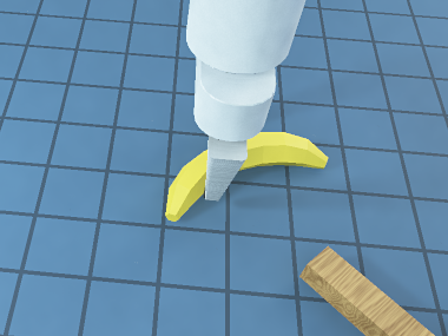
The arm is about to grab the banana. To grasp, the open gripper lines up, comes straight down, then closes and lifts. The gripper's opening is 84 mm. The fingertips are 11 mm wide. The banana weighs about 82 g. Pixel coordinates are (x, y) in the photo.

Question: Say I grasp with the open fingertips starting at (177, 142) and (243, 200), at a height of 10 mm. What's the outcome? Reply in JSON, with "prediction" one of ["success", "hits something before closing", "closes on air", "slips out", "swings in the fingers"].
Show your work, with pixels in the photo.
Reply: Way in: clear.
The fingers overlap it by 18 mm from their tips.
Width at the pads: 31 mm
Once gripped, the pads press on it head-on.
Weight: about 82 g
Center of mass: (238, 162), 27 mm horizontally from the middle of where it's gripped
The pads can hold that.
Answer: {"prediction": "success"}
